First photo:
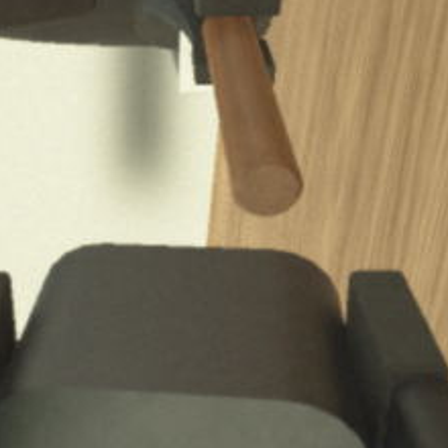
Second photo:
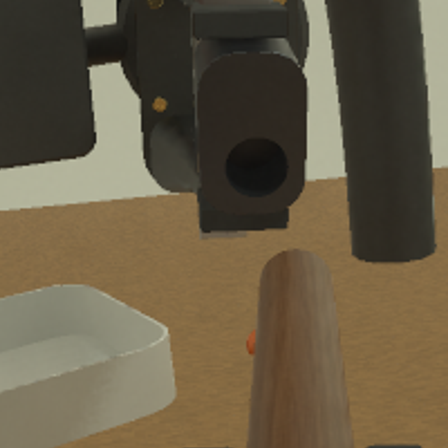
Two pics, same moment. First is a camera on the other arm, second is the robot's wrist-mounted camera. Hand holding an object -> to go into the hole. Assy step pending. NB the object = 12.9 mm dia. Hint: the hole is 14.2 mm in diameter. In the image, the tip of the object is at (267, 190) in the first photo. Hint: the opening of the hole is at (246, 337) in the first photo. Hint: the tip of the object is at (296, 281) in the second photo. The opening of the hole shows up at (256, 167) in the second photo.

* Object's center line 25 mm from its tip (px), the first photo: (251, 124)
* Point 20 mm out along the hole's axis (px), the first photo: (246, 255)
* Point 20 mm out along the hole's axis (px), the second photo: (265, 202)
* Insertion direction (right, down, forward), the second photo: [-0.09, -0.45, 0.89]
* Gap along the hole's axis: 0.0475 m
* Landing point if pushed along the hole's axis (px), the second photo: (268, 183)
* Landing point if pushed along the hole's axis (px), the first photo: (277, 356)
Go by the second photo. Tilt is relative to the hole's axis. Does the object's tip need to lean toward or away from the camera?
It needs to lean toward the camera.
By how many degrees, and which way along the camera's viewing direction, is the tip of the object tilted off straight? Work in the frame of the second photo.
8° away from the camera
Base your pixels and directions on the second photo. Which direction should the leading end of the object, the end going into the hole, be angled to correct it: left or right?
left
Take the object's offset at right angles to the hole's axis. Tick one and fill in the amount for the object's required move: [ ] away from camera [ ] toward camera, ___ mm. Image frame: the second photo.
Toward camera, 4.5 mm
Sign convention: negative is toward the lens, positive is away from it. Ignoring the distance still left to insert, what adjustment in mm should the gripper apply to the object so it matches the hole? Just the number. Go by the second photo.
-4.5
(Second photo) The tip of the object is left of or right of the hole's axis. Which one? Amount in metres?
0.0016 m right
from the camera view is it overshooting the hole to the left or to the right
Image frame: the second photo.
to the right
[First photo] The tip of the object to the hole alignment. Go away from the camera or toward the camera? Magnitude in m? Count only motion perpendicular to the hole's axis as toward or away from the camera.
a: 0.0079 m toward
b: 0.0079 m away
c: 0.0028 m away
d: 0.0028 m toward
d
